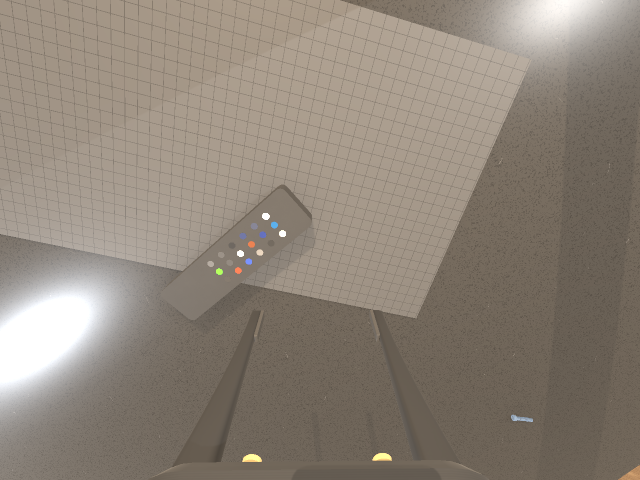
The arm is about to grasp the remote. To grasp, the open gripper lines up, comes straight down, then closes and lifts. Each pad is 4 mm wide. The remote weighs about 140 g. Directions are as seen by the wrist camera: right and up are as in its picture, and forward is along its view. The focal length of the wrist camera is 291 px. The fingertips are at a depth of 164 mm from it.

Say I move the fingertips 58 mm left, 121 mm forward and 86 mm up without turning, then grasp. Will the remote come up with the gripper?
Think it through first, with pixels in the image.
Open fingertips: (229, 194) and (289, 194)
Their height above the table: 11 mm
Way in: a finger hits the remote at (288, 194).
Answer: No.
